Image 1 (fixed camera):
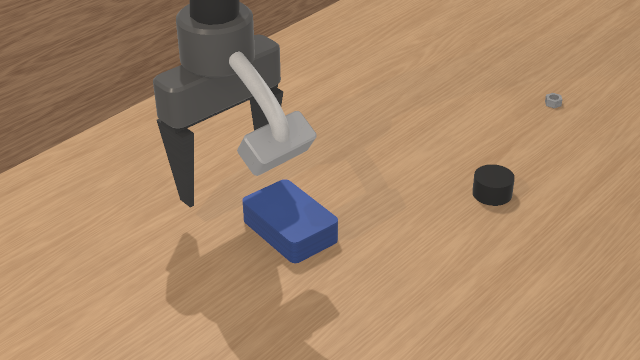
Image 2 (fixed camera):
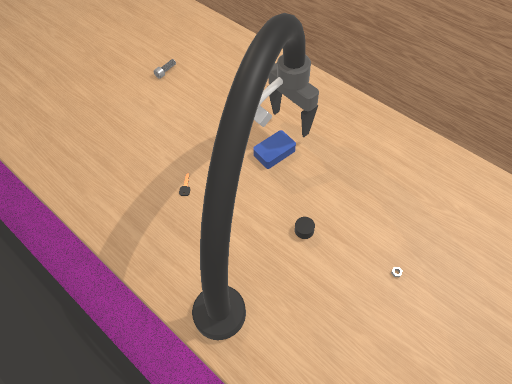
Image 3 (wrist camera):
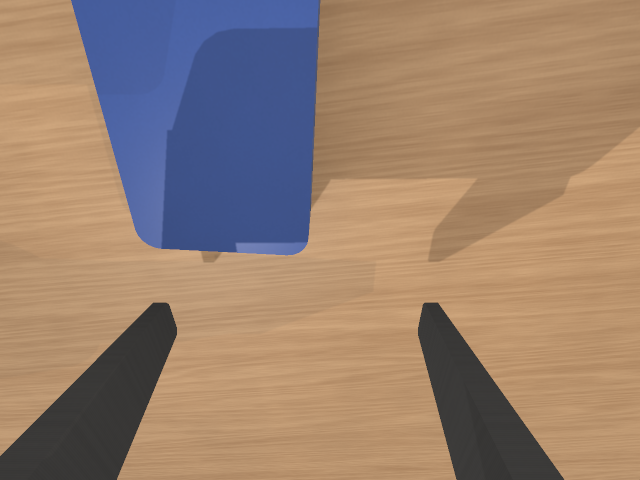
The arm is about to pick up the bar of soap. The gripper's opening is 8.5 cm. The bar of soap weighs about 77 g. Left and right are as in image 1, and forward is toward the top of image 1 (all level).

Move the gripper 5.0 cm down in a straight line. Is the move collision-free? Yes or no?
No
